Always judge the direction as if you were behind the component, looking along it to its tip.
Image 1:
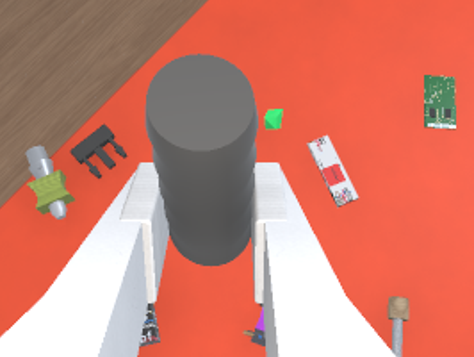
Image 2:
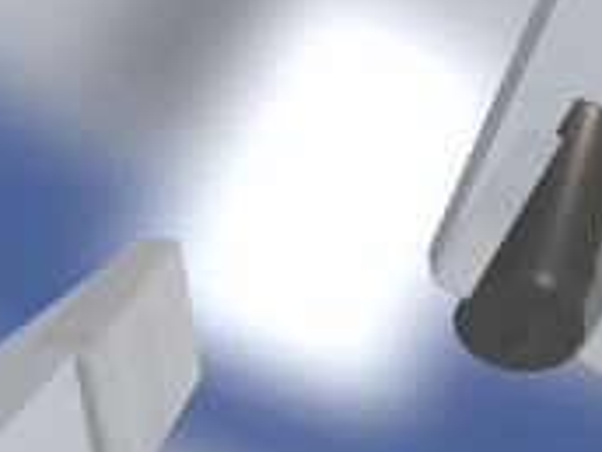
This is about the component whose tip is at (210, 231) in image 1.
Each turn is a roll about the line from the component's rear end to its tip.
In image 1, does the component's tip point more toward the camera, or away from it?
away

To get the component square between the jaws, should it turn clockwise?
yes
